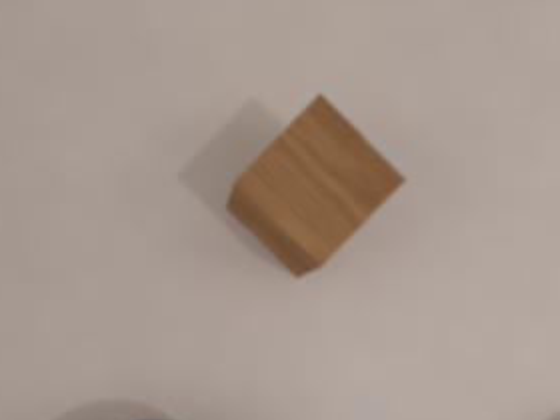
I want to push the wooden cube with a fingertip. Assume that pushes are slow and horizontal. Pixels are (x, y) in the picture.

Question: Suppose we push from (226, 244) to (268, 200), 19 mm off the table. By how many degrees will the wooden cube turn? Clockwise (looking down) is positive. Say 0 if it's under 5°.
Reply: 15
